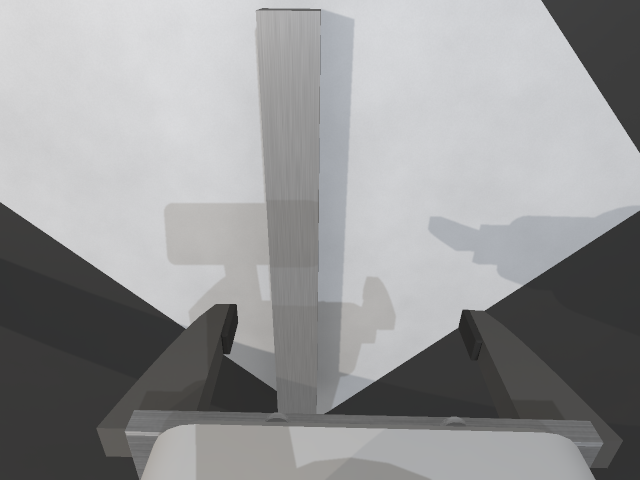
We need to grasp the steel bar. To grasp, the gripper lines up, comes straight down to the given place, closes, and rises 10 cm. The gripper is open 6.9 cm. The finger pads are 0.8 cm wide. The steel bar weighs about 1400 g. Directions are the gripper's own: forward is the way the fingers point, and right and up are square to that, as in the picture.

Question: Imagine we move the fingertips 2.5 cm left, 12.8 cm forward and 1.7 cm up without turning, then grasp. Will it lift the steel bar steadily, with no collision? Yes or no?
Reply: No

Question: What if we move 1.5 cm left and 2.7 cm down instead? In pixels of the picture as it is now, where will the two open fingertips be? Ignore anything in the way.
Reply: [200, 374] and [402, 379]

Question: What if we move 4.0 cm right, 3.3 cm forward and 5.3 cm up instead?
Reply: [371, 115] and [589, 121]
